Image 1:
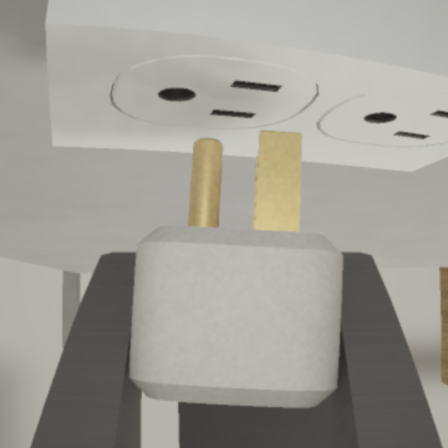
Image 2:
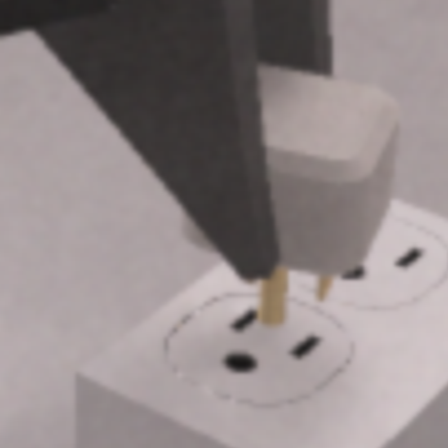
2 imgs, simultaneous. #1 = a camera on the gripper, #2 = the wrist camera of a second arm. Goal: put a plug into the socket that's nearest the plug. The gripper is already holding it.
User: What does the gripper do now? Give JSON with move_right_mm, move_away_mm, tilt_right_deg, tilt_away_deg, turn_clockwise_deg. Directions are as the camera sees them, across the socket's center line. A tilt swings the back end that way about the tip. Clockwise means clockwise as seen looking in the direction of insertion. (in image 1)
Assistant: {"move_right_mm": -5.1, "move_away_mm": -2.0, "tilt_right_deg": 4, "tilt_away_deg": 0, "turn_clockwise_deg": 17}

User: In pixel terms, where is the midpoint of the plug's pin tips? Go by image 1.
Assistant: (245, 143)

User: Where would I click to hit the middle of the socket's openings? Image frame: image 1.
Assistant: (213, 97)

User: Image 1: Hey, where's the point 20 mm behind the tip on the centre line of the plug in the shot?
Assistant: (239, 268)

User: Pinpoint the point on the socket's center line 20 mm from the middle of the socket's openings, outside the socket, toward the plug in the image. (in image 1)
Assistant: (213, 221)

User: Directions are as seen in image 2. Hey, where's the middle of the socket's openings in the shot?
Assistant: (259, 346)

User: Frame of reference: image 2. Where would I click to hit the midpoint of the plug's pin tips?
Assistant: (281, 300)

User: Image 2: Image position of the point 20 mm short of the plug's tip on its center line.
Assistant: (287, 206)

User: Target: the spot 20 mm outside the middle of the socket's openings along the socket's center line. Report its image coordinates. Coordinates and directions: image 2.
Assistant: (267, 250)

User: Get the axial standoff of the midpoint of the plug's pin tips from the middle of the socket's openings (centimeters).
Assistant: 0.7

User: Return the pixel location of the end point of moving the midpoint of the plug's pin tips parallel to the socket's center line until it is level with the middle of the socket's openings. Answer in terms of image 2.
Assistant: (278, 333)

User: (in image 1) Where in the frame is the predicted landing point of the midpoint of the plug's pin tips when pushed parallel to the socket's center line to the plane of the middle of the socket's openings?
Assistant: (244, 102)
